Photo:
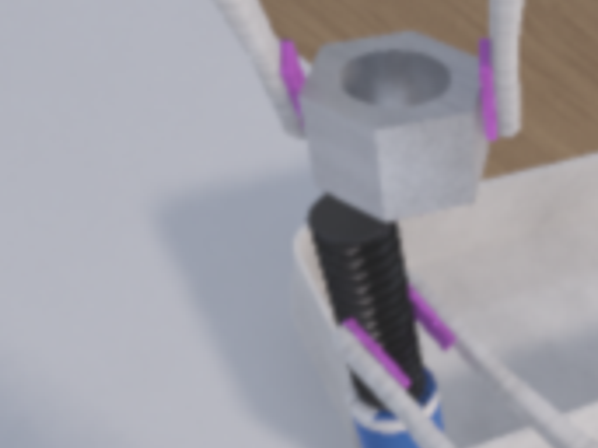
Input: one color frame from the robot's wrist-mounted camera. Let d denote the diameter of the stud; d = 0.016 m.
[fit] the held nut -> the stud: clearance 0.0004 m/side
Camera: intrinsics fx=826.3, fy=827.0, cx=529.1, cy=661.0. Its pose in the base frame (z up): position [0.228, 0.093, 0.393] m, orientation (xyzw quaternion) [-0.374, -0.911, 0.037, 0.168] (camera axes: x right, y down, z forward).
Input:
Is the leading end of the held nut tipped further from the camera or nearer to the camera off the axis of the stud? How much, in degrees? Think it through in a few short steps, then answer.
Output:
If it were straight, the held nut would be seen about 59° from end-on
It's seen about 61° from end-on
Its back end leans 61 - 59 = 2° further from the camera, so its leading end points nearer to the camera
Answer: 2 degrees nearer
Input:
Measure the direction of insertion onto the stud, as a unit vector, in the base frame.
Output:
[0.00, 0.41, -0.91]
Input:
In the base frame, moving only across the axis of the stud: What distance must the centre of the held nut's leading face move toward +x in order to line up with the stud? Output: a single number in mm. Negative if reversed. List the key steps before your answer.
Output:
Move to the right ≈ -10.1 mm, along [-0.80, 0.54, 0.24]
Move further from the camera ≈ 4.6 mm, along [-0.60, -0.73, -0.33]
x: -10.1 × -0.8 + 4.6 × -0.6 = 5.3 mm
Answer: 5.3
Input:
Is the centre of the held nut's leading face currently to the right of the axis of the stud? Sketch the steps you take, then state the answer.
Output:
Leading end at (403, 170), stud at (350, 210)
Gap along the axis ≈ 8.3 mm
Pushed straight on, it lands at (411, 217)
Its miss has a component of 58.2 px to the right
Scale that way ≈ 5.79 px/mm
Offset = 58.2 / 5.79 = 10.1 mm
Answer: yes
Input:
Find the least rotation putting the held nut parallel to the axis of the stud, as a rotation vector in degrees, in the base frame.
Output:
[2, 4, 2]
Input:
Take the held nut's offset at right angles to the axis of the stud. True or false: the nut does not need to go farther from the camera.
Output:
False
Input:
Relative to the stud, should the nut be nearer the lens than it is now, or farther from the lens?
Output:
Farther
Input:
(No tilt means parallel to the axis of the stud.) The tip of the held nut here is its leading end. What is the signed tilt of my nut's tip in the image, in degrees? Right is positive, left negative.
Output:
-4°
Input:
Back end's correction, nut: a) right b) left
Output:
b
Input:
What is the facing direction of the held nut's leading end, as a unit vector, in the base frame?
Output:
[0.08, 0.38, -0.92]
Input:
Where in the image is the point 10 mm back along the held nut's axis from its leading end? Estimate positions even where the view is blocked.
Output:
(397, 103)
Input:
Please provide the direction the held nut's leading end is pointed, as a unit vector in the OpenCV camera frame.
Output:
[-0.04, 0.50, 0.86]
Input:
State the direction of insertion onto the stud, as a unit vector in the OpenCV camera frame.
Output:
[0.03, 0.47, 0.88]
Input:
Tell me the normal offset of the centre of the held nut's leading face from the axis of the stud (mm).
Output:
11.0
